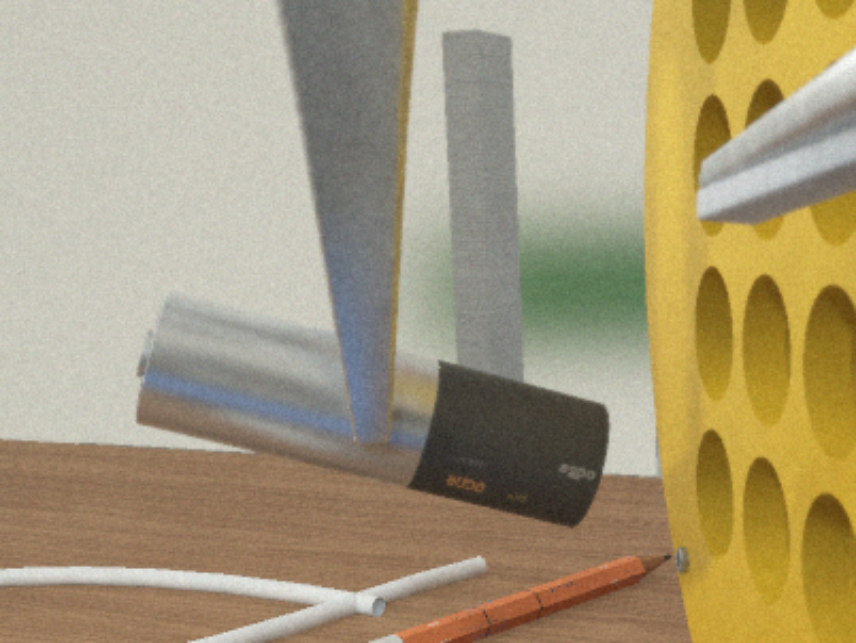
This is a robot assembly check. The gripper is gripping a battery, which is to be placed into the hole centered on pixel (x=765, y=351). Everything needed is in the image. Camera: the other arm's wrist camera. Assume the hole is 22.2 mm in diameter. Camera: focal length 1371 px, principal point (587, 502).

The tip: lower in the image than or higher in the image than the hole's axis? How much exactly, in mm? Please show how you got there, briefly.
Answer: Tip at (587, 465), hole at (765, 351)
Gap along the axis ≈ 21.6 mm
Pushed straight in, it lands at (714, 457)
Its miss has a component of 103.0 px down in the image
Scale that way ≈ 6.43 px/mm
Offset = 103.0 / 6.43 = 16.0 mm
So: Lower, 16.0 mm
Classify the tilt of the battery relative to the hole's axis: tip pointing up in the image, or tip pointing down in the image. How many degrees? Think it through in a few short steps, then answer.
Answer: Tip at (587, 465)
50 mm back along its center line: (283, 388)
If it were straight, that would be at (275, 485)
The difference has a component of 96.4 px up in the image
At about 6.45 px/mm, that's 96.4 / 6.45 = 14.9 mm
Its back end leans asin(14.9 / 50) = 17° that way, so its tip points down in the image
So: Down, 17°
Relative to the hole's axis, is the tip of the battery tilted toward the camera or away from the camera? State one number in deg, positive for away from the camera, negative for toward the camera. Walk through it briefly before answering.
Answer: If it were straight, the battery would be seen about 79° from end-on
It's seen about 75° from end-on
Its back end leans 79 - 75 = 4° toward the camera, so its tip points away from the camera
So: +4
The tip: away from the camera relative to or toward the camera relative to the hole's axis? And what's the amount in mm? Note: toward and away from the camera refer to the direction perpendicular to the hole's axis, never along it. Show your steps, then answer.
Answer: Tip at (587, 465), hole at (765, 351)
Gap along the axis ≈ 21.6 mm
Pushed straight in, it lands at (714, 457)
Its miss has a component of 55.5 px away from the camera
Scale that way ≈ 1.91 px/mm
Offset = 55.5 / 1.91 = 29.1 mm
So: Away, 29.1 mm
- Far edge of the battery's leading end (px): (571, 463)
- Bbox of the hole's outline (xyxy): [742, 274, 791, 427]
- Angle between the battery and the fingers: 72°
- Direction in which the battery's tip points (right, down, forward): [0.93, 0.23, 0.27]
